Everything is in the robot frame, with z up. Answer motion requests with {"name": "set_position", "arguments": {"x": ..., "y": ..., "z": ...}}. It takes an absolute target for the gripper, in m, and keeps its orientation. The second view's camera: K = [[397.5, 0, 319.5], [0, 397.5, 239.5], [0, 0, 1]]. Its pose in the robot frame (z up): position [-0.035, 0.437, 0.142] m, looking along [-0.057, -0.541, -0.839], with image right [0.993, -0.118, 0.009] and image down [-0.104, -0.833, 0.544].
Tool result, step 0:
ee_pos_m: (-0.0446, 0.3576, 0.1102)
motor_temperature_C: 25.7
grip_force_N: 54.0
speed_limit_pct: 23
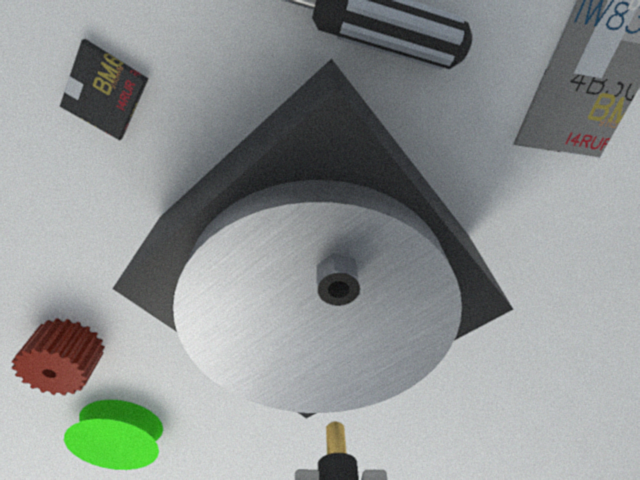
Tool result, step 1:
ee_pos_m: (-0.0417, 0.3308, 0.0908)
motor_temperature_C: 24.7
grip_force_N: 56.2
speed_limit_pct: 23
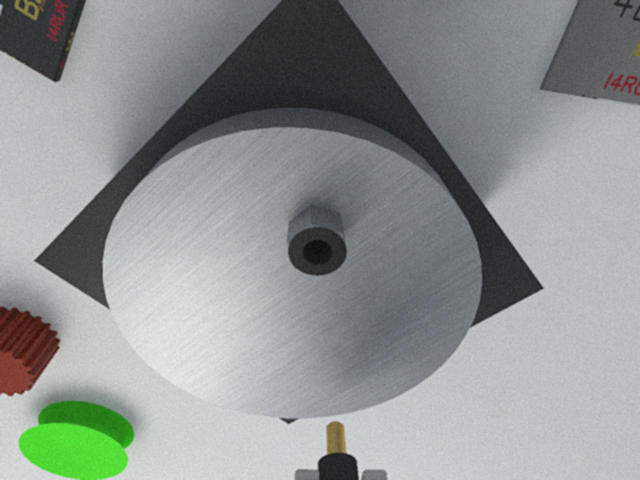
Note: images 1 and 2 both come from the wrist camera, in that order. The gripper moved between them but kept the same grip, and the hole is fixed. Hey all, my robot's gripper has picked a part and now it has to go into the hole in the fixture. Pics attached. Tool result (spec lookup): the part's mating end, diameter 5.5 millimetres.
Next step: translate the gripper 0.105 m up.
{"name": "set_position", "arguments": {"x": -0.0417, "y": 0.3308, "z": 0.1958}}

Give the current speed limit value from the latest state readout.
23%
